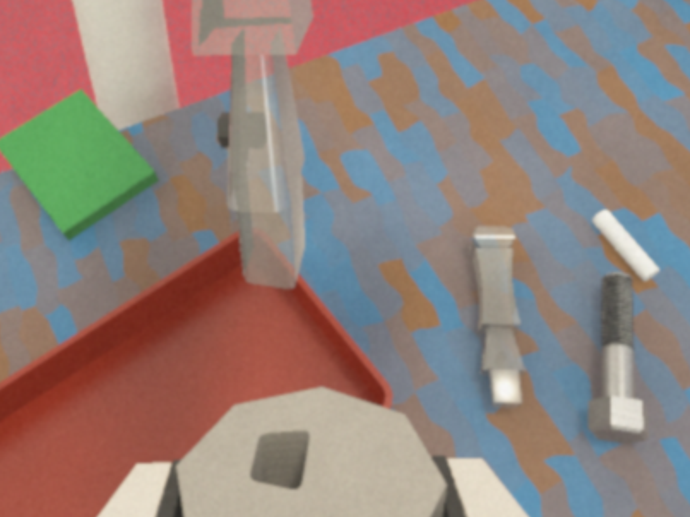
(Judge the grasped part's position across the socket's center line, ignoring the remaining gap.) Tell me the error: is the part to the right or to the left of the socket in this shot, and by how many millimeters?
To the right, 1.2 millimeters

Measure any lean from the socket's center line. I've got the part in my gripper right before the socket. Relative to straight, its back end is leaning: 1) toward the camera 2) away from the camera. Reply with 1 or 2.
1

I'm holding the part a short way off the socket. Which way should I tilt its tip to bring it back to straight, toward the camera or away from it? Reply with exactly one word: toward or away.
toward

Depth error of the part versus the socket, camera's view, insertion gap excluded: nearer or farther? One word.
farther

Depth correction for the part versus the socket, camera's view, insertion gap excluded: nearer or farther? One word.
nearer
